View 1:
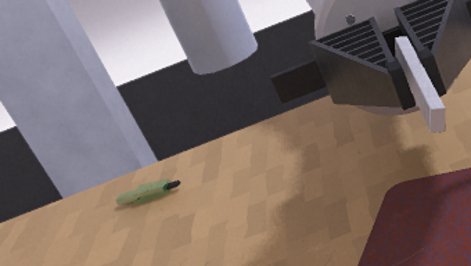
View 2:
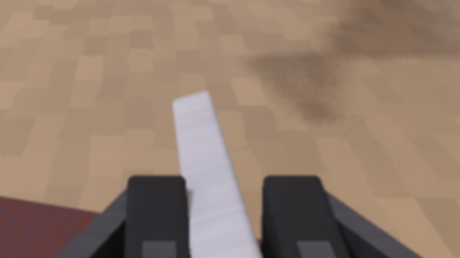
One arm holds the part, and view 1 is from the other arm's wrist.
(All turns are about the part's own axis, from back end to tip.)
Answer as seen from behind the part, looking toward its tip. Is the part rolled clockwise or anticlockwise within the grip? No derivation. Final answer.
Anticlockwise

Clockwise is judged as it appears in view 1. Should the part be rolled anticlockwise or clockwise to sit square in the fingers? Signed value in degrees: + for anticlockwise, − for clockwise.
16

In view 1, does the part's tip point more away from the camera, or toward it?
Toward
